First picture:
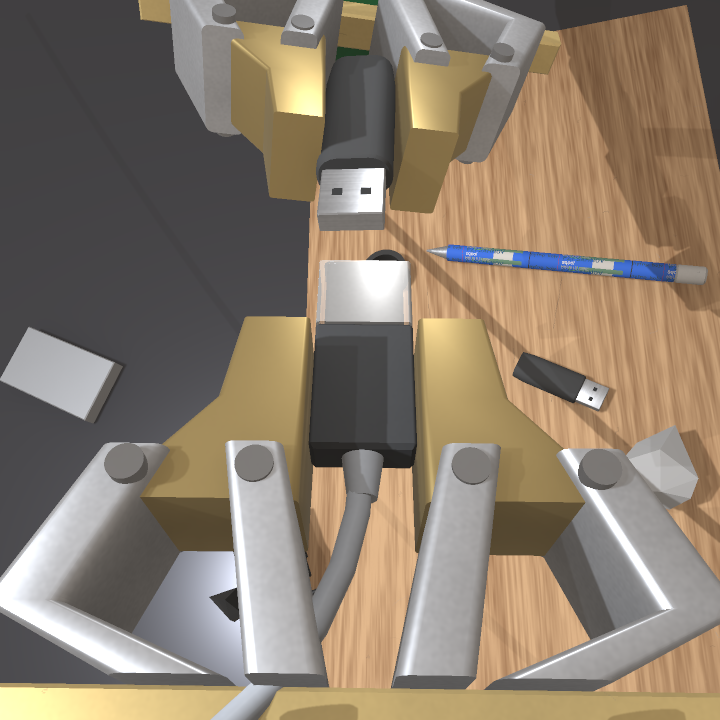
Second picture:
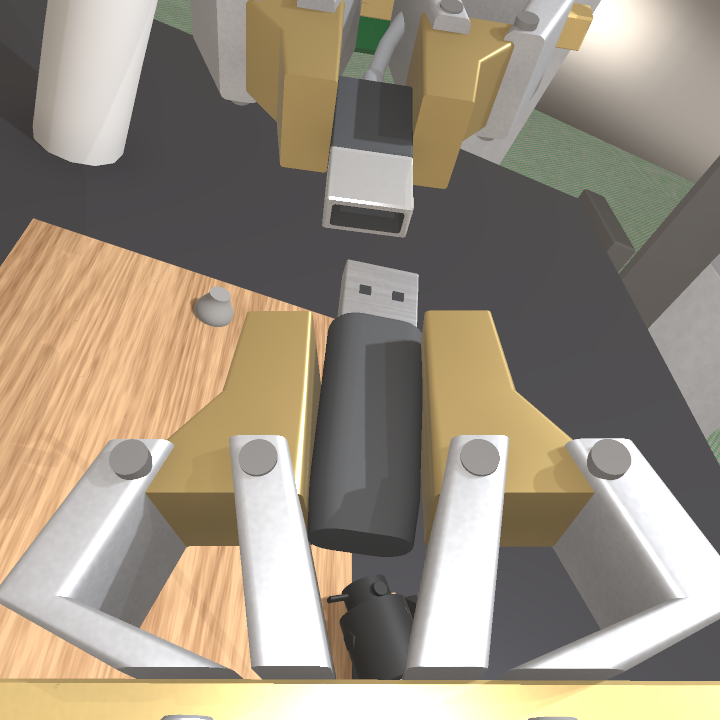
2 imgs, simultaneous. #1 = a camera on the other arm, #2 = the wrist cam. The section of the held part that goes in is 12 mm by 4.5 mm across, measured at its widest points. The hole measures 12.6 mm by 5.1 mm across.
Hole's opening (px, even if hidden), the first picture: [364, 273]
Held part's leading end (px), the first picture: [350, 222]
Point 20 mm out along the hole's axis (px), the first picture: [365, 192]
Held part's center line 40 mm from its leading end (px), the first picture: [361, 88]
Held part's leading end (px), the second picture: [380, 274]
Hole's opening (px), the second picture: [366, 219]
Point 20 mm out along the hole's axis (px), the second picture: [362, 310]
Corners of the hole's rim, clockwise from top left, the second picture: [332, 203], [405, 213], [399, 233], [329, 224]
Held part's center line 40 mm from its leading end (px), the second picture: [362, 506]
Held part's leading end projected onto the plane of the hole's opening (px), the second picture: [381, 221]
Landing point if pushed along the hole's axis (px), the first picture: [349, 273]
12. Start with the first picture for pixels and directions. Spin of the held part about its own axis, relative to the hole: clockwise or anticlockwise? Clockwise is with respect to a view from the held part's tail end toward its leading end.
Clockwise
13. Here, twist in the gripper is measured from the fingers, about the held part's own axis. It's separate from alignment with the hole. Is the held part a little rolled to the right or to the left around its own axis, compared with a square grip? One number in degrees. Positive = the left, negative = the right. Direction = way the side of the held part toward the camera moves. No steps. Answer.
13
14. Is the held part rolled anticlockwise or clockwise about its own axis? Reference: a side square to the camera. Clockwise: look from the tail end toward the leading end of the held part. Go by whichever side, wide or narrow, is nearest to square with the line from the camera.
Clockwise
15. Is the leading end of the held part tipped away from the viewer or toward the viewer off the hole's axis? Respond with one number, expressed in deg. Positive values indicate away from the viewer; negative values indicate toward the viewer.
0
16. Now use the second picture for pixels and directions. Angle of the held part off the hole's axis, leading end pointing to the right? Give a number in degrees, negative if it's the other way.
2
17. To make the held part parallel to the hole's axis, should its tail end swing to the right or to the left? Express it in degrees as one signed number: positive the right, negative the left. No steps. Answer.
2
